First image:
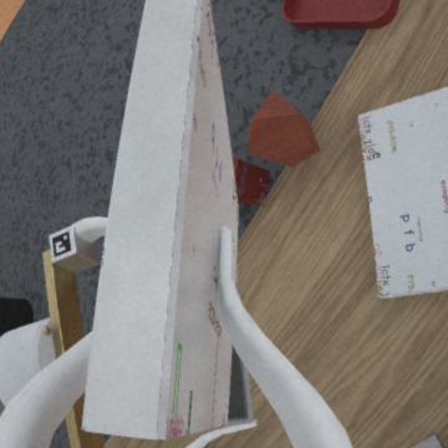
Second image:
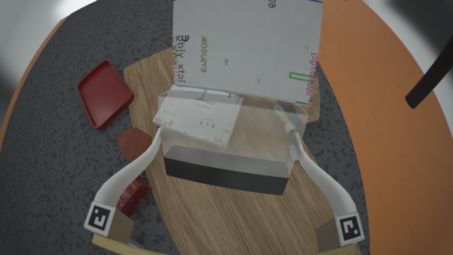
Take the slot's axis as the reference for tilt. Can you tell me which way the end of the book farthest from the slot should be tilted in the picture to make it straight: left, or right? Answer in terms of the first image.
Right

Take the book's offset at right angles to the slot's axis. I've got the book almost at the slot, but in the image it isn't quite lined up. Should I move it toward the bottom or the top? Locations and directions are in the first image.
top

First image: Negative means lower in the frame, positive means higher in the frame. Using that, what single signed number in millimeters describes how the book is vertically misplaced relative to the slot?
-3.1 mm

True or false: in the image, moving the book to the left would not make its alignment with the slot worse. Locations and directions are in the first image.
True

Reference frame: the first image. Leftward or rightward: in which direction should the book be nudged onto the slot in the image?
Leftward

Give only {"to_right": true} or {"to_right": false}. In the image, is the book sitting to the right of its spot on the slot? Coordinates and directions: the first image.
{"to_right": true}

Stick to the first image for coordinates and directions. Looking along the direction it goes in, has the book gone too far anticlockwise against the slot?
No
